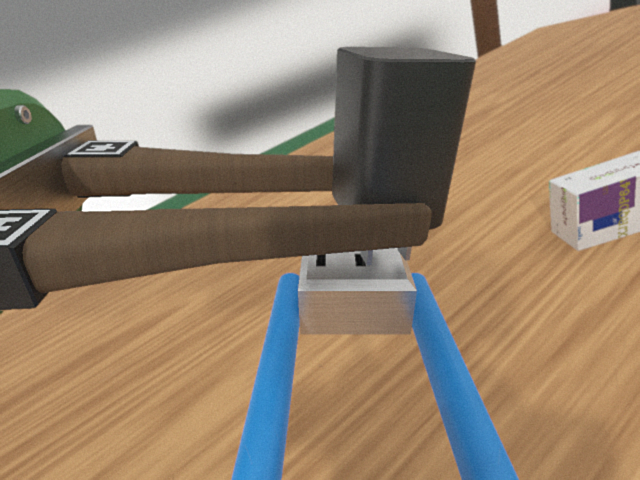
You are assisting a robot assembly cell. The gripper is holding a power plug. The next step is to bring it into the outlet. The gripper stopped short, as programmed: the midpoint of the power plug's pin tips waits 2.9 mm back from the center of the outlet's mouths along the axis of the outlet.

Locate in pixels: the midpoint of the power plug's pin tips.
(378, 249)

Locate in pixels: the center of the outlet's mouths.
(340, 251)

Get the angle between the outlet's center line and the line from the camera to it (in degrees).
59°

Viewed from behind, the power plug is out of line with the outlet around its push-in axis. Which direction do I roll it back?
Clockwise

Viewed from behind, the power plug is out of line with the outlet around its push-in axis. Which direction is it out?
Counterclockwise

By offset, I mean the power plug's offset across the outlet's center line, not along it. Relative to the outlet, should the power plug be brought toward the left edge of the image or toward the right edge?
It should be brought toward the left edge.

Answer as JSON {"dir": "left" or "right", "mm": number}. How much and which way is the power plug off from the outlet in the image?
{"dir": "right", "mm": 12.8}

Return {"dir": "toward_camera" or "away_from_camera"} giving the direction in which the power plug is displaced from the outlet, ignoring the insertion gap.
{"dir": "toward_camera"}

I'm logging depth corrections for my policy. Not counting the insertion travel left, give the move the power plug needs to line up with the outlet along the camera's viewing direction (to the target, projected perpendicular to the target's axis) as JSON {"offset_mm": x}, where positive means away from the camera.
{"offset_mm": 2.3}

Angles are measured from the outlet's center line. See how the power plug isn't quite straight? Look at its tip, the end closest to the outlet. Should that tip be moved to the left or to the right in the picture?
Right

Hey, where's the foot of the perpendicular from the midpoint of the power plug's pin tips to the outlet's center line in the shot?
(340, 244)

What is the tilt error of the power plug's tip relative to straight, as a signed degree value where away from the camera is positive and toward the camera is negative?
+2°

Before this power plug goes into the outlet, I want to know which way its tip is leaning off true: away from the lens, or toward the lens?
Away from the lens

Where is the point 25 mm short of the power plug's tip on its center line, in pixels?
(387, 177)

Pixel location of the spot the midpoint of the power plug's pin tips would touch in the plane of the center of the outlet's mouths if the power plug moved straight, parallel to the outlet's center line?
(378, 257)

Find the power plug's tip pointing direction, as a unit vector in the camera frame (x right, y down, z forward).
[-0.03, 0.86, 0.52]
